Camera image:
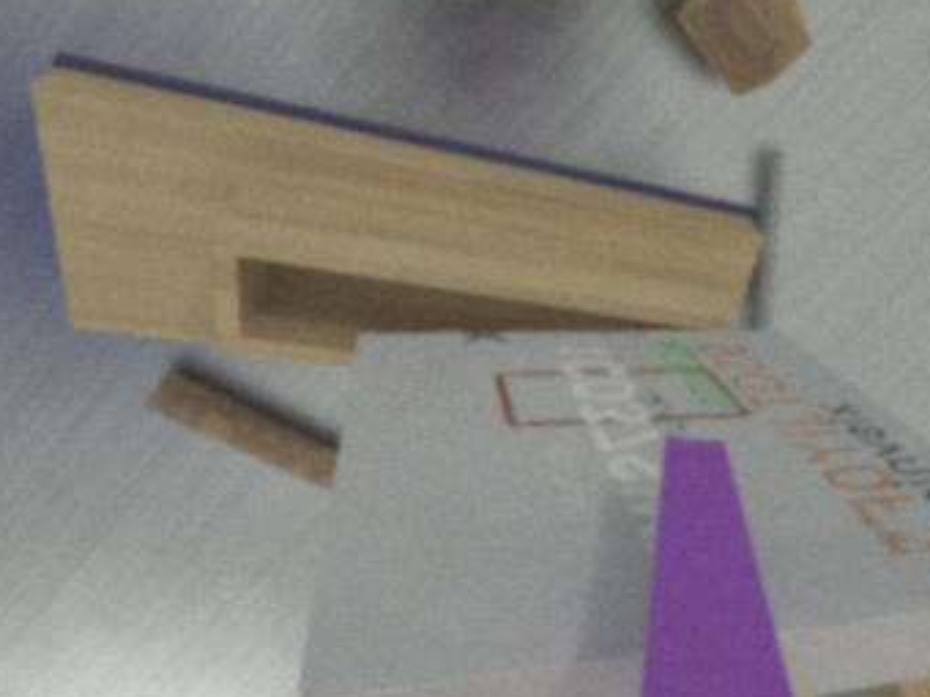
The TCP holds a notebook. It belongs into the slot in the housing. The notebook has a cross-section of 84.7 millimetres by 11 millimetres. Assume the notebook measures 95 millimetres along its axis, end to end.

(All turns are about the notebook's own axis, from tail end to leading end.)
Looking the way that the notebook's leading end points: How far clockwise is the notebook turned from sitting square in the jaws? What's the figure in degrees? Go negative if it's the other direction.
+3
